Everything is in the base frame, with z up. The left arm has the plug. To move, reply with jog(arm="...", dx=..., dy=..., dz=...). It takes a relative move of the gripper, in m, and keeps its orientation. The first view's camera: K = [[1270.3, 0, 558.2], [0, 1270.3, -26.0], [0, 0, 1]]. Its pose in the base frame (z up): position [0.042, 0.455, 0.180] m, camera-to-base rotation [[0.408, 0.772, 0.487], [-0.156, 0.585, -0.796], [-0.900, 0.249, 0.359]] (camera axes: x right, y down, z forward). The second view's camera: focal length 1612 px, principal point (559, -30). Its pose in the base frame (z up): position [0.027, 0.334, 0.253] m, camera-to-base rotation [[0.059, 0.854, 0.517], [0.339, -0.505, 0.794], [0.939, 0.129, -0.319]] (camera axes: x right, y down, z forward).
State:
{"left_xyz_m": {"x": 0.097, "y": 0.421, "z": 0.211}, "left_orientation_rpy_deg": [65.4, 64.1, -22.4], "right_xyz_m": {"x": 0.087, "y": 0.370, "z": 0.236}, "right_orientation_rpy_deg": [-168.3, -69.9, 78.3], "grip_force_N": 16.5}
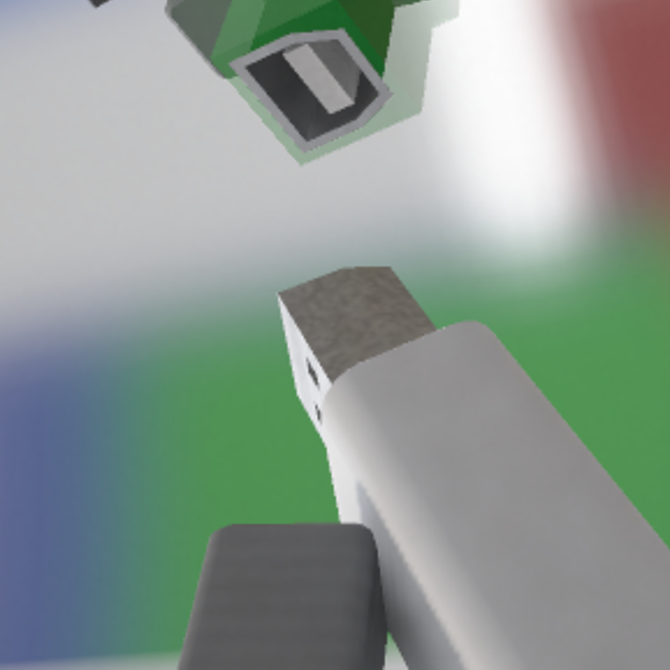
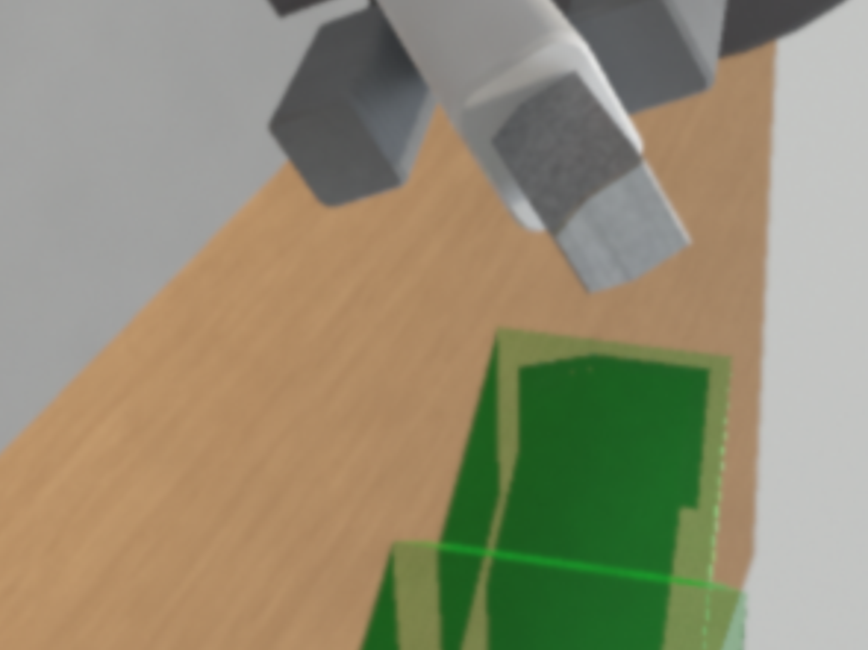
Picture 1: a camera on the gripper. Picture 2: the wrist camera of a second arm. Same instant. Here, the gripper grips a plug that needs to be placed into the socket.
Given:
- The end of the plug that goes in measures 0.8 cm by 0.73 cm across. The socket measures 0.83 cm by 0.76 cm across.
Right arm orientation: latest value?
[-168.3, -69.9, 78.3]
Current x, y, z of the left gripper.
{"x": 0.097, "y": 0.421, "z": 0.211}
